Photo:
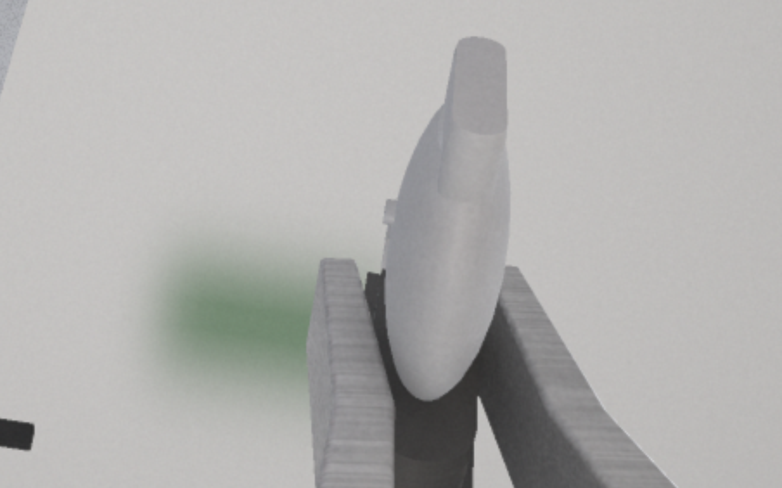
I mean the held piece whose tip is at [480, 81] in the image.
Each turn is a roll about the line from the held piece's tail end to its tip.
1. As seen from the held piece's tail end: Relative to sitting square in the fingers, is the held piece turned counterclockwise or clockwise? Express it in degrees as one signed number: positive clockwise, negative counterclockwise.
-16.2
